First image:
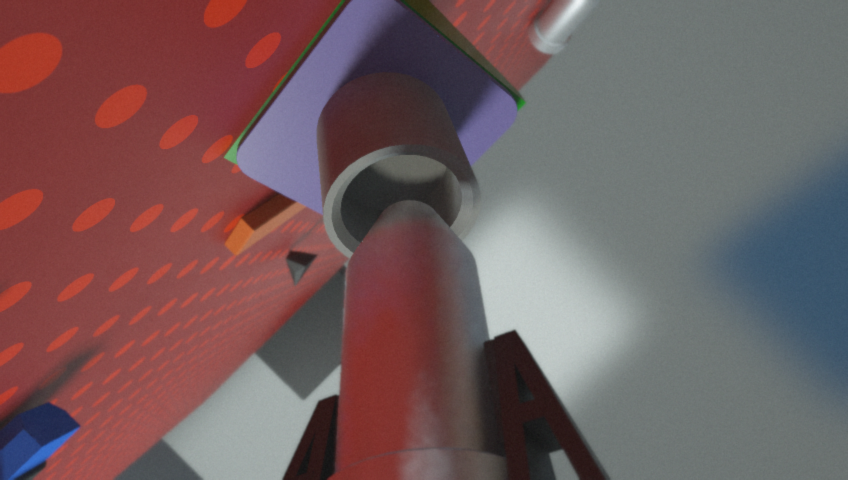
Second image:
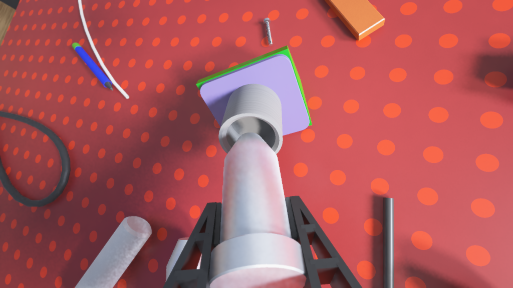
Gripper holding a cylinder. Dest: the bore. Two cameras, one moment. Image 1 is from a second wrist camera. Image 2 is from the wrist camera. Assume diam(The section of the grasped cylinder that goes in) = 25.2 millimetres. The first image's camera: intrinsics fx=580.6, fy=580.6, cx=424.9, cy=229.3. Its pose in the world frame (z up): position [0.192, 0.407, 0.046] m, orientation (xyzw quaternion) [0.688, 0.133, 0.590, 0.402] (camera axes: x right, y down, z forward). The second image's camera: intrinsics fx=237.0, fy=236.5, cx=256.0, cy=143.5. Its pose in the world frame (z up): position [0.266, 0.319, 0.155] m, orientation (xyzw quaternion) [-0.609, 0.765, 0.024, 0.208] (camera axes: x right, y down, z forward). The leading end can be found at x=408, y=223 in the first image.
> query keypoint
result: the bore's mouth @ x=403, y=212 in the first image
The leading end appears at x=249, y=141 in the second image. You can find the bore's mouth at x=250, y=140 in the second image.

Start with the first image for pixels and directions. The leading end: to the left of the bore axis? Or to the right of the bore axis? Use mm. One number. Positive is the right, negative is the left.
0.4
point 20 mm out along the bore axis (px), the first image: x=420, y=279
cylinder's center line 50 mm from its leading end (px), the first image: x=422, y=450
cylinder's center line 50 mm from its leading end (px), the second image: x=255, y=234
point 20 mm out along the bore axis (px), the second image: x=247, y=167
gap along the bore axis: 2.8 mm
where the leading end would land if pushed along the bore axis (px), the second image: x=250, y=138
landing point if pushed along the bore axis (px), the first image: x=406, y=215
